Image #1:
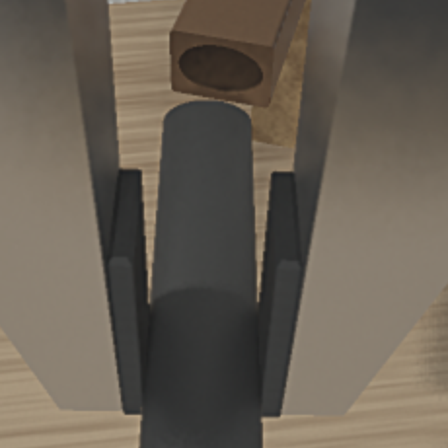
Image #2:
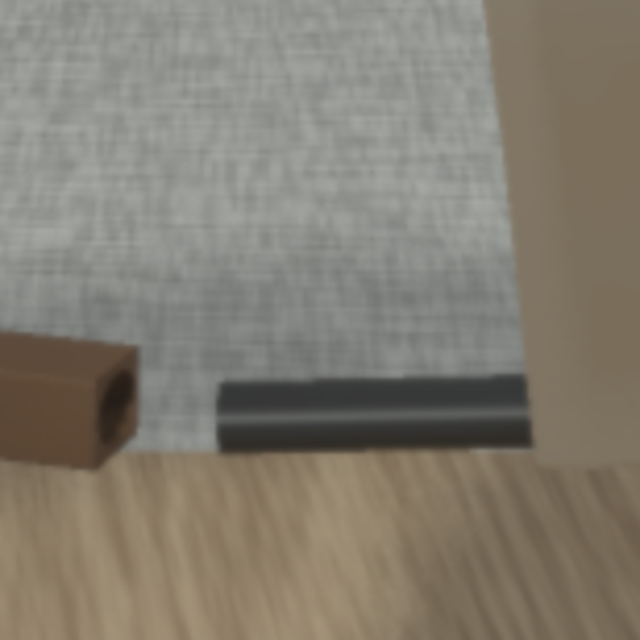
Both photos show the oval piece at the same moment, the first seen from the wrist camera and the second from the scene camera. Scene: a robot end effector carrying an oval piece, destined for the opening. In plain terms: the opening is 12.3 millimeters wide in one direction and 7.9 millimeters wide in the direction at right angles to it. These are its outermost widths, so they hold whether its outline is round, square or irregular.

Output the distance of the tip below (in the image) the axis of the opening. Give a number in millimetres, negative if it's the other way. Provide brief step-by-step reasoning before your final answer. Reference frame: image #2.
Tip at [220, 418], opening at [116, 408]
Gap along the axis ≈ 11.2 mm
Pushed straight in, it lands at [120, 406]
Its miss has a component of 2.4 px toward the top of the picture
Scale that way ≈ 9.25 px/mm
Offset = 2.4 / 9.25 = 0.3 mm
Answer: -0.3
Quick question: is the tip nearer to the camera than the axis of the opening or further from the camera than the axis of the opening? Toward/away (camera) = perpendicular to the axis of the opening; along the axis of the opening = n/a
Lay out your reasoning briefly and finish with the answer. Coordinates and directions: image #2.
Image #2: tip at [220, 418], opening at [116, 408]
Image #1: tip at [207, 123], opening at [220, 70]
Let g be the gap along the axis, d the offset away from image #2's camera, and s the offset downward in image #2
s ≈ -0.3 mm
In image #2 it looks 11.0 mm out along the axis: 0.95 g + 0.3 d = 11.0
In image #1 it looks 1.1 mm across the axis (right is positive): 1.0 d - 0.02 s = 1.1
Solving: g = 11.2 mm, d = 1.1 mm
Answer: further
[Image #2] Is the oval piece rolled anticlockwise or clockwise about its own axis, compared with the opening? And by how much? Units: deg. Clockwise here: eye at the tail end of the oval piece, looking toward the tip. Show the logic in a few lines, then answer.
Across its tip, its midline runs from [218, 385] to [221, 450]
Matched to the opening, that would run from [218, 385] to [221, 450]
So it's rolled about 0°
Answer: 0°
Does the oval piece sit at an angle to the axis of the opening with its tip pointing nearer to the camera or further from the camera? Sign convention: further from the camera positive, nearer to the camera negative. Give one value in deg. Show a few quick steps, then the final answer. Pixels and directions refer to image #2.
If it were straight, the oval piece would be seen about 74° from end-on
It's seen about 86° from end-on
Its tail end leans 86 - 74 = 12° further from the camera, so its tip points nearer to the camera
Answer: -12
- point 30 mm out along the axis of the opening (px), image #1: [157, 221]
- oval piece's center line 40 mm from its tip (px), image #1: [202, 363]
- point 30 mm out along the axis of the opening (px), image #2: [387, 440]
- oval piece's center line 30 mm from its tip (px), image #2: [505, 411]
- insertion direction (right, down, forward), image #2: [-0.90, -0.12, 0.41]
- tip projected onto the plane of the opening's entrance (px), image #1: [228, 72]
